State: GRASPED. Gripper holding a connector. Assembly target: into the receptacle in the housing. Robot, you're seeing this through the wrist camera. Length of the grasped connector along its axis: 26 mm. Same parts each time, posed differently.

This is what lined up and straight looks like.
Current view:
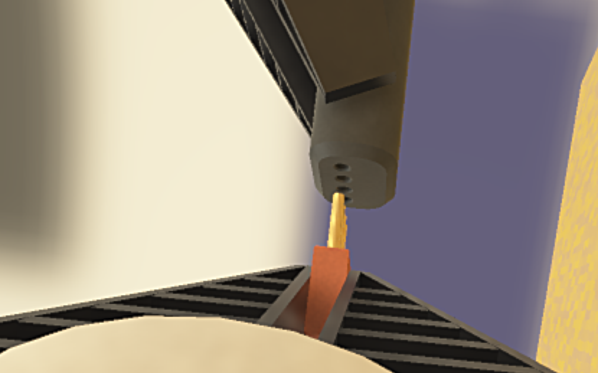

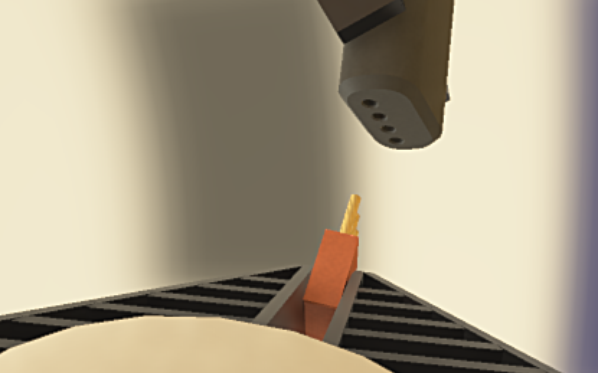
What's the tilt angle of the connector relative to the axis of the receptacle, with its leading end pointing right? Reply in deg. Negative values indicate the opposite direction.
8
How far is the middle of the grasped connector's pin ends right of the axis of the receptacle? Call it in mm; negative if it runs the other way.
-3.6
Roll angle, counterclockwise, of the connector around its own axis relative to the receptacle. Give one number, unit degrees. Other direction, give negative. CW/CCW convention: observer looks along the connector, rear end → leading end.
-21
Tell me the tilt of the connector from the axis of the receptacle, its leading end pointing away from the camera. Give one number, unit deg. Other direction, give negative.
19
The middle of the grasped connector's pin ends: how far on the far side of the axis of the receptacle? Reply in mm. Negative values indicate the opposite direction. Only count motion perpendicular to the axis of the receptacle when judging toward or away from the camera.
1.8
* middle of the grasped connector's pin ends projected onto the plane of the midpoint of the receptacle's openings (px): [365, 125]

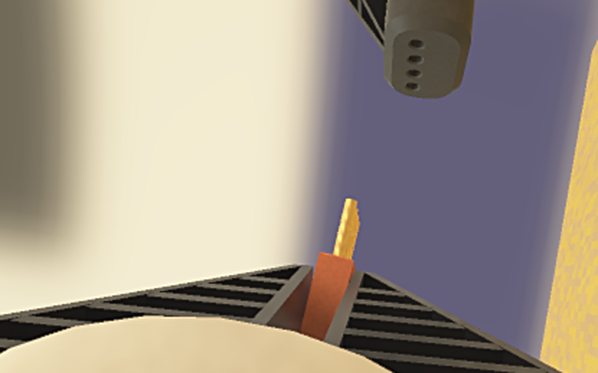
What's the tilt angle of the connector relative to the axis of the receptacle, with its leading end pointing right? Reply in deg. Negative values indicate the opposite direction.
7
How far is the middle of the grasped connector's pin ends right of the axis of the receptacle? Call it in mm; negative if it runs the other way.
-8.6
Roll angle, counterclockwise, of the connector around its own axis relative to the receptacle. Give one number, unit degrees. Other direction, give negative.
0
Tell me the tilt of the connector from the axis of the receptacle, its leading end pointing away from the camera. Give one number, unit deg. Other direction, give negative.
-6
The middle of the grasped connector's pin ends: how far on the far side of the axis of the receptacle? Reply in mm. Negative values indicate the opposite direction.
-0.4
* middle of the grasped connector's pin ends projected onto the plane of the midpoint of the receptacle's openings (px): [370, 60]

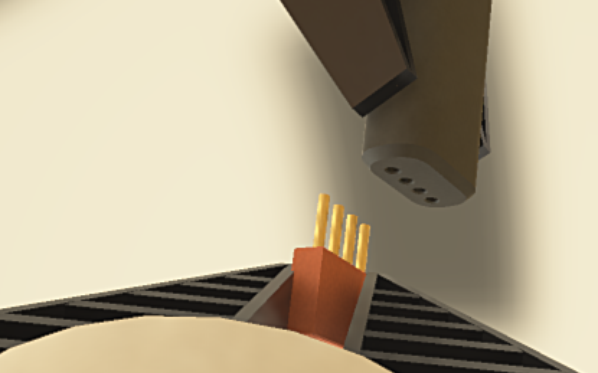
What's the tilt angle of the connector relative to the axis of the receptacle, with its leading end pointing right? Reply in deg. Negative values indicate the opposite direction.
0
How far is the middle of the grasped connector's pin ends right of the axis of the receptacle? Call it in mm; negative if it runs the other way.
-12.5
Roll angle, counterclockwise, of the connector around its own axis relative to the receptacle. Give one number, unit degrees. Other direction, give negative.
-6
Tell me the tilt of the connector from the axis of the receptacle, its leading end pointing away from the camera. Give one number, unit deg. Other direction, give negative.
0
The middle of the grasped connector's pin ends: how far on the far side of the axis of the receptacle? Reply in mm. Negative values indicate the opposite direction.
-7.1
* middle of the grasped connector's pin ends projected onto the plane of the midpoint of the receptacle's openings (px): [351, 163]
